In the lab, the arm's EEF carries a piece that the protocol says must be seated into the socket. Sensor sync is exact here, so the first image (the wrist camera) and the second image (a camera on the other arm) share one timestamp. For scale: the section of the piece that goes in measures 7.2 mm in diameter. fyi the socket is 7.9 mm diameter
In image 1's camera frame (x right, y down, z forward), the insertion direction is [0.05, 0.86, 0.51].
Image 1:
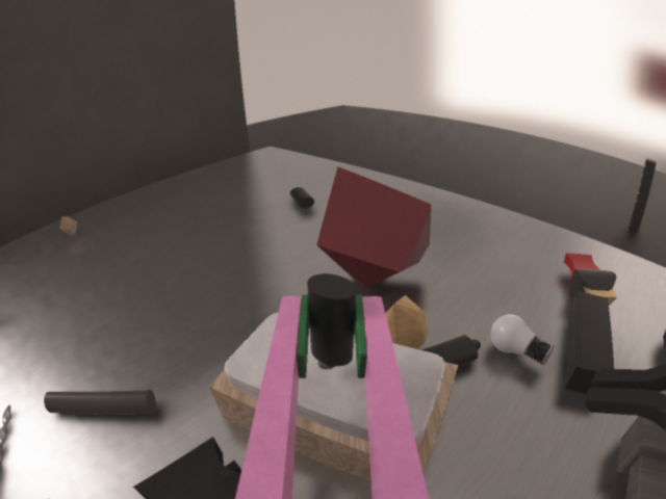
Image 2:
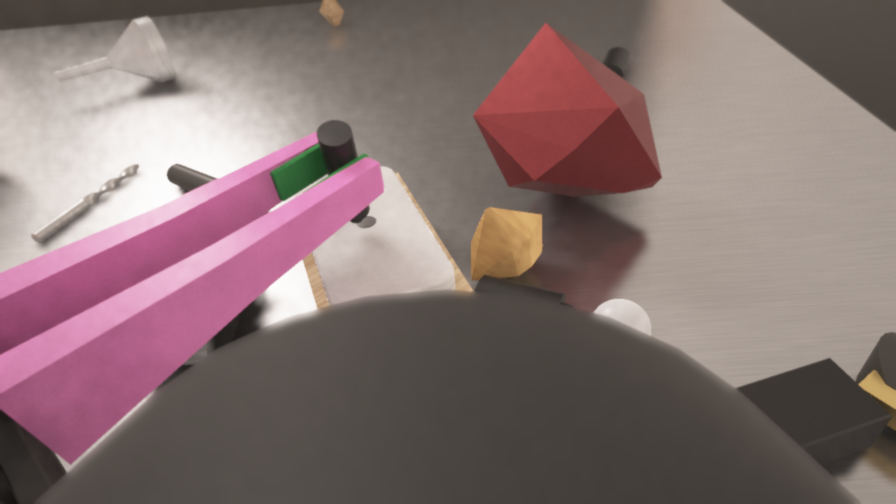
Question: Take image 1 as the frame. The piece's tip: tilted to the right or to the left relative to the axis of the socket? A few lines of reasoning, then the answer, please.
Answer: Tip at (331, 362)
30 mm back along its center line: (331, 303)
If it were straight, that would be at (326, 300)
The difference has a component of 4.7 px to the right
At about 3.12 px/mm, that's 4.7 / 3.12 = 1.5 mm
Its rear end leans asin(1.5 / 30) = 3° that way, so its tip points to the left
So: left
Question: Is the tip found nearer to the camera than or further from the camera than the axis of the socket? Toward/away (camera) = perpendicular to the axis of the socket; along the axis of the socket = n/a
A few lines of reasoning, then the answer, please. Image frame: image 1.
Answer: Image 1: tip at (331, 362), socket at (327, 362)
Image 2: tip at (356, 219), socket at (366, 222)
Let g be the gap along the axis, d the offset away from image 1's camera, and s the offset to the right in image 1
s ≈ 1.6 mm
In image 1 it looks -0.3 mm out along the axis: 0.68 g + 0.73 d - 0.01 s = -0.3
In image 2 it looks -3.2 mm across the axis (right is positive): 0.79 d + 0.61 s = -3.2
Solving: g = 5.3 mm, d = -5.3 mm
So: nearer
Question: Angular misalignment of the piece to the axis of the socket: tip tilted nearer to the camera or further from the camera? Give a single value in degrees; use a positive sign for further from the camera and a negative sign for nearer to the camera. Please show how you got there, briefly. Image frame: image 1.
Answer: If it were straight, the piece would be seen about 43° from end-on
It's seen about 39° from end-on
Its rear end leans 43 - 39 = 4° nearer to the camera, so its tip points further from the camera
So: 4
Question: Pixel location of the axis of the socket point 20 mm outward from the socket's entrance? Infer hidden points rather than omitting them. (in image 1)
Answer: (323, 324)
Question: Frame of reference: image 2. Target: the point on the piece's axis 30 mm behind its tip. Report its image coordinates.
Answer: (339, 151)
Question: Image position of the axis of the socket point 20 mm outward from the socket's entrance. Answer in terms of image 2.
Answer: (356, 177)
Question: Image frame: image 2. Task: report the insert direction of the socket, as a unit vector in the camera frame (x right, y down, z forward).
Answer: [0.08, 0.77, 0.64]
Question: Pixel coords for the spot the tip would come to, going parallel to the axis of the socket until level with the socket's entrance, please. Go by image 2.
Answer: (359, 230)
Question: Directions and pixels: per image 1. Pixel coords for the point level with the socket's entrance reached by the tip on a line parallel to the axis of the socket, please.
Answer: (332, 371)
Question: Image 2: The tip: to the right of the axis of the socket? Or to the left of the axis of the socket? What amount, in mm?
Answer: left, 3.2 mm
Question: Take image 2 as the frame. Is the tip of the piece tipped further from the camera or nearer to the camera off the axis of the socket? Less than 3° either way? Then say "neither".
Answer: further
